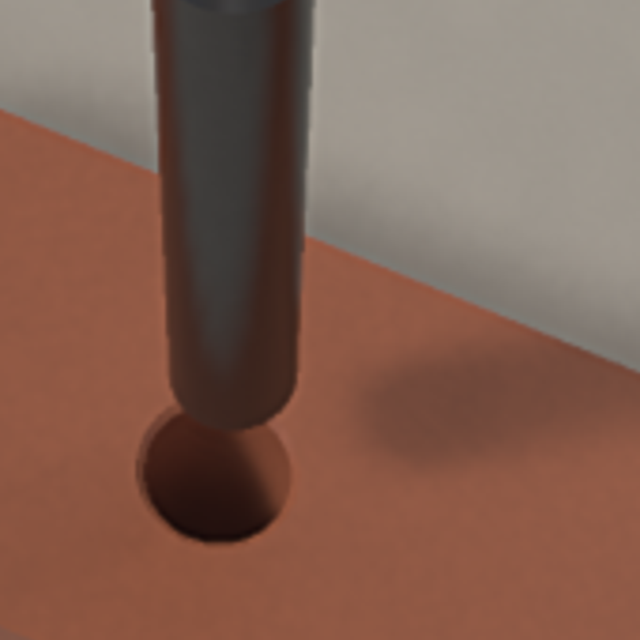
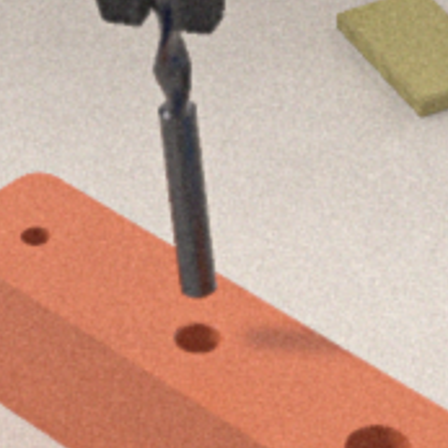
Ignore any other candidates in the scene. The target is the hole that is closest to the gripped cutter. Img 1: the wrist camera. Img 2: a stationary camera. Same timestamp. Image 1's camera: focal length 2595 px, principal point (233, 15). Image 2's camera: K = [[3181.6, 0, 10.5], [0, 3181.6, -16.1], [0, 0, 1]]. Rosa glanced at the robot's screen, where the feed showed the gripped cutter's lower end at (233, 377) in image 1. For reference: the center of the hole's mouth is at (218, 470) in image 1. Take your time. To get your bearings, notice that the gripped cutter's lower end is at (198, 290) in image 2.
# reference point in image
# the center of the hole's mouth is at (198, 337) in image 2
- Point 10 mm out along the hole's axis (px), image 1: (239, 388)
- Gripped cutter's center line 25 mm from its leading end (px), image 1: (233, 78)
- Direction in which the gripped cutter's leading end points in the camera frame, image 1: [0.00, 0.56, 0.83]
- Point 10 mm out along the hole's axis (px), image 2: (197, 288)
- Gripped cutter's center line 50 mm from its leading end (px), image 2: (166, 16)
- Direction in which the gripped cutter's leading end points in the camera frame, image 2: [0.13, 0.86, 0.49]
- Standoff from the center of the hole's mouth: 8.7 mm
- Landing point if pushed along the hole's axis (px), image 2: (200, 332)
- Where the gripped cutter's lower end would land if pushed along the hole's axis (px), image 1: (215, 448)
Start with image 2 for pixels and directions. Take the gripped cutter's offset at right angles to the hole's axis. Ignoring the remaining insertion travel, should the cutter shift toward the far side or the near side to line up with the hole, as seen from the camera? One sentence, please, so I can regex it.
It should shift toward the near side.
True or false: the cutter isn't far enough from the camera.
False
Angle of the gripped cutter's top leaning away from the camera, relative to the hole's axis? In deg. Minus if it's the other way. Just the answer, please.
5
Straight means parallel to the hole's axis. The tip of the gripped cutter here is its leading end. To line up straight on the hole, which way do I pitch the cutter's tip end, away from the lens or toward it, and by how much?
Away from the lens, 5°
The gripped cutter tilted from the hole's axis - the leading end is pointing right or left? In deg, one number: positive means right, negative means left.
4
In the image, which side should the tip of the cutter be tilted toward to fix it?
Left
